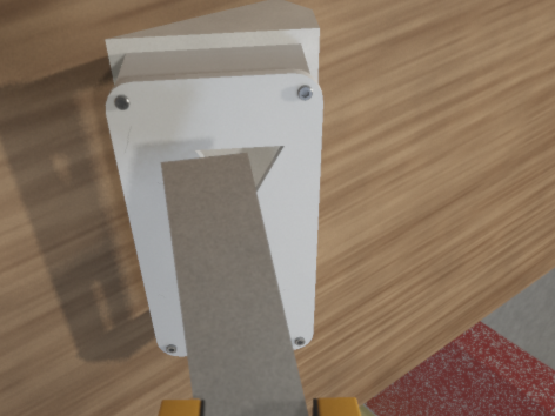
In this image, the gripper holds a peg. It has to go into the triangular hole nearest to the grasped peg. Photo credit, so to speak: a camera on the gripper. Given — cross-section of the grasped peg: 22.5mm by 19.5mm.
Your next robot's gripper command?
Swing the peg's back end 8° left and 19° closer to the camera, pivoting on its tip. Shift the peg 11 mm right and 14 mm farther from the camera. Then guide it straight in.
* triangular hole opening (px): (241, 171)
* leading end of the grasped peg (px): (205, 171)
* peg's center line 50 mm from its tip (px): (235, 336)
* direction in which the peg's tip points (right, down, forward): [-0.18, -0.87, 0.46]
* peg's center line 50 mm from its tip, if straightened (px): (199, 292)
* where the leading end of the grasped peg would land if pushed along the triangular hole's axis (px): (206, 129)
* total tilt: 21°
